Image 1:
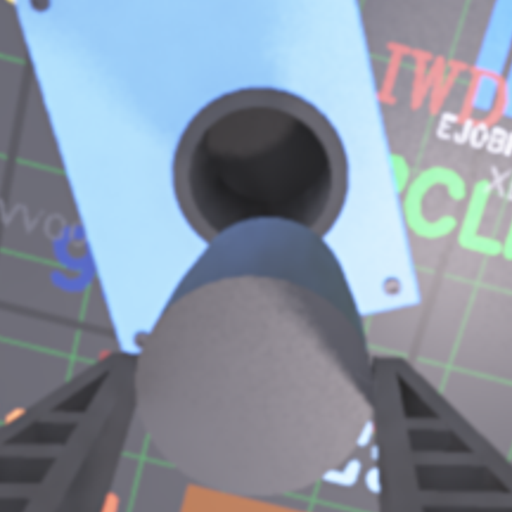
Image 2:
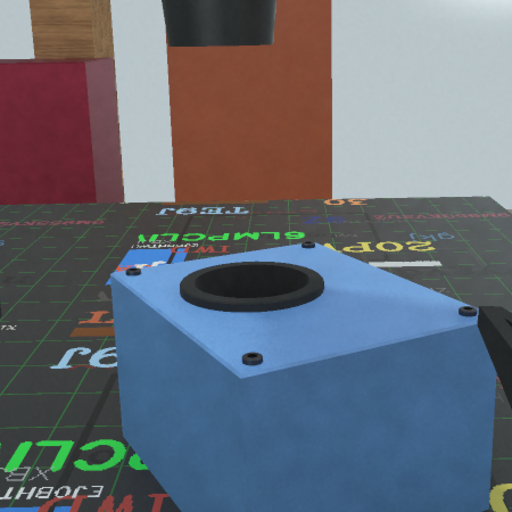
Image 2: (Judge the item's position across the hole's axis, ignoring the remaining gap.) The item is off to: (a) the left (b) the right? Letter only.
a
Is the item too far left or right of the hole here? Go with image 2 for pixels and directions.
left
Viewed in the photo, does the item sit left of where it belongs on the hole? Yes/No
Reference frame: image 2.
Yes
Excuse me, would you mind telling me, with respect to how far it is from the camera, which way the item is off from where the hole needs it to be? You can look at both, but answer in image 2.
Too far from the camera
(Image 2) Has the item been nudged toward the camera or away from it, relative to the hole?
Away from it
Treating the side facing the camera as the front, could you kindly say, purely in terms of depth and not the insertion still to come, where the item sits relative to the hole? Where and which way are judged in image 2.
Behind it
